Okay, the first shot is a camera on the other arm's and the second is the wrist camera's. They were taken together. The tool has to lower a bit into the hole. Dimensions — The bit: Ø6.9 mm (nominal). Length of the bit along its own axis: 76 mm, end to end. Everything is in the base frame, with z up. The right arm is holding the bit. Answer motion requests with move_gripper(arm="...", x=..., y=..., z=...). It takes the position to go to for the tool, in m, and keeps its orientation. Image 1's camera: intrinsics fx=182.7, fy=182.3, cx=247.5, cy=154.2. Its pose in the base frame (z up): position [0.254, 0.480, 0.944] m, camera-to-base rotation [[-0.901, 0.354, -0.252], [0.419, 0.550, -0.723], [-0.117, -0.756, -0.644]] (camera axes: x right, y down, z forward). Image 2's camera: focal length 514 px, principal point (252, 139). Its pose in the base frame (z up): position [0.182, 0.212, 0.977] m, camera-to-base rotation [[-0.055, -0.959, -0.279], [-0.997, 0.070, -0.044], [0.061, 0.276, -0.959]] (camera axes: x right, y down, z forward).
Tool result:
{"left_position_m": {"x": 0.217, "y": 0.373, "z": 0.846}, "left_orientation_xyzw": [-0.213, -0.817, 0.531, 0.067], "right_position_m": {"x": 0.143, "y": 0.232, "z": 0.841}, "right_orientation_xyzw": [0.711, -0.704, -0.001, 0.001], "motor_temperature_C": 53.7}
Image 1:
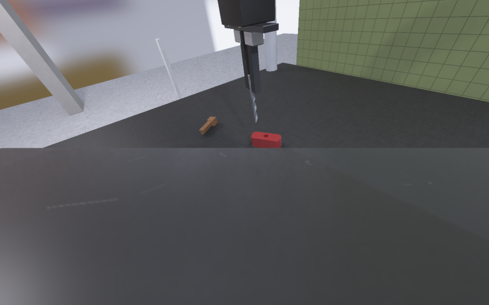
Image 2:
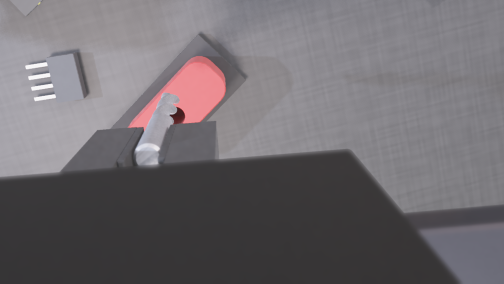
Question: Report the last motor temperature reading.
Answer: 53.7 C
